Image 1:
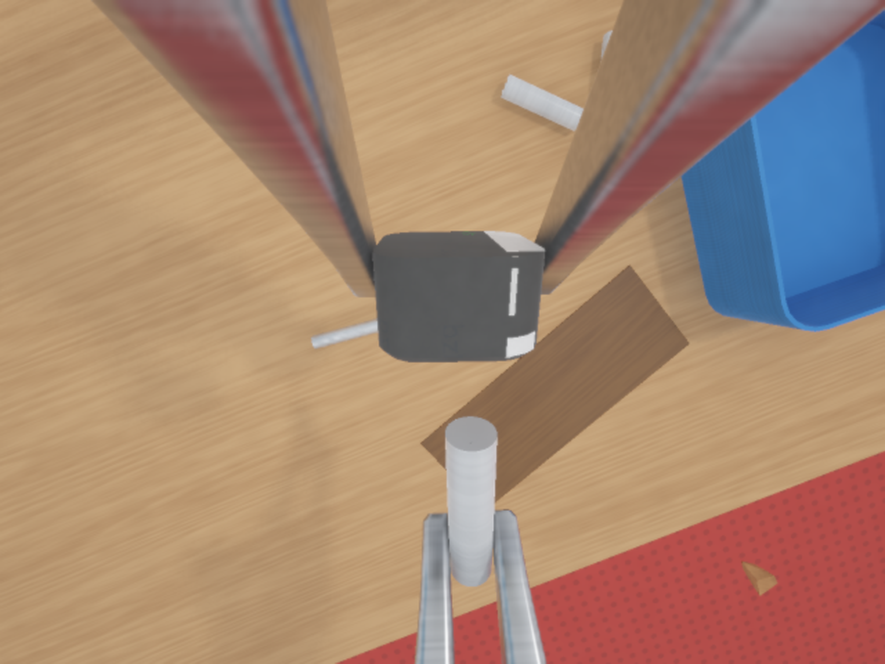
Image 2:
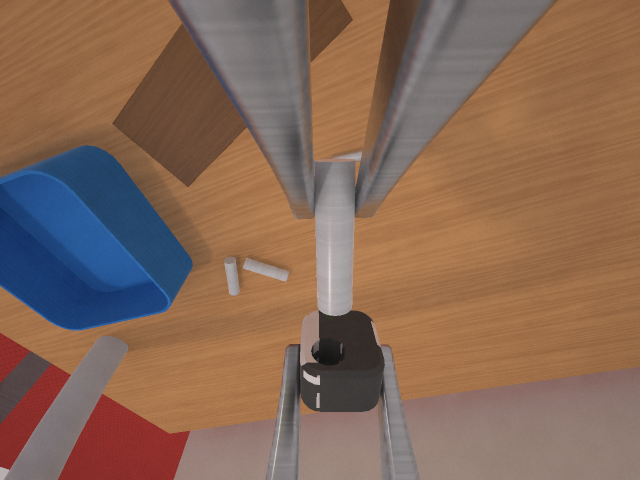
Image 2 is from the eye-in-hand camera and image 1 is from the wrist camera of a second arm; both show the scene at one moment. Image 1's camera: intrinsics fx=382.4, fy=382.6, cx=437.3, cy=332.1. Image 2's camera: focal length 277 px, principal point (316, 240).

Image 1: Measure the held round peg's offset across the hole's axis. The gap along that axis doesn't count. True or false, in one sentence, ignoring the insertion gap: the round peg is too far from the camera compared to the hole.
False, it is not too far from the camera.
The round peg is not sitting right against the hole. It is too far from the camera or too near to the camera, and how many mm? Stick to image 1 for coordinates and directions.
Too near to the camera, by 1 mm.
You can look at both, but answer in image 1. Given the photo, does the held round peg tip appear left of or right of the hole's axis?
left
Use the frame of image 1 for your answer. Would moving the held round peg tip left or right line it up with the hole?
right
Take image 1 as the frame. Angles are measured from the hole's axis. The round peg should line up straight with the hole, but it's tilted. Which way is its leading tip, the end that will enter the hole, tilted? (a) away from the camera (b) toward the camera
b
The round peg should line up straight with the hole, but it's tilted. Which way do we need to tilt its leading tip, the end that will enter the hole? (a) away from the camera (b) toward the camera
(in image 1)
a
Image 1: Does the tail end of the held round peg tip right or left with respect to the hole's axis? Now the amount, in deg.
1 degree right
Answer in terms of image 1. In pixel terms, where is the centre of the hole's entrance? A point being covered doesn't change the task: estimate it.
(480, 343)
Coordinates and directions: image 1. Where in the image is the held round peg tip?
(470, 433)
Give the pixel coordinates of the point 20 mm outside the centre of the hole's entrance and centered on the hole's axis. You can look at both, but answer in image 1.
(477, 423)
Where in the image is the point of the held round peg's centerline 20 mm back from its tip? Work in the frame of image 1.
(470, 494)
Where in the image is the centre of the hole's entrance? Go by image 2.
(328, 351)
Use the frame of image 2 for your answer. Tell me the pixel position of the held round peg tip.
(334, 305)
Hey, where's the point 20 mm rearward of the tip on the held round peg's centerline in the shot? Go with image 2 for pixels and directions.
(334, 252)
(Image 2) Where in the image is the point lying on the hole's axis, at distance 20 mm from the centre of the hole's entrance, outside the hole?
(330, 309)
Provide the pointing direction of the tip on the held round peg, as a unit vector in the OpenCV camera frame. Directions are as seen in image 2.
[0.02, 0.94, 0.35]
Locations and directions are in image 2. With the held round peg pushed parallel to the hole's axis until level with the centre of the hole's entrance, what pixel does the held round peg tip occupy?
(332, 352)
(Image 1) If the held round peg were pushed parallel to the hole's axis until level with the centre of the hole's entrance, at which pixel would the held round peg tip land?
(473, 344)
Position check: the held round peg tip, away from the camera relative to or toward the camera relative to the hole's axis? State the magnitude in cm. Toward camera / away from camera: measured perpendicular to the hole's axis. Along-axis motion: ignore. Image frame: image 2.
0.0 cm
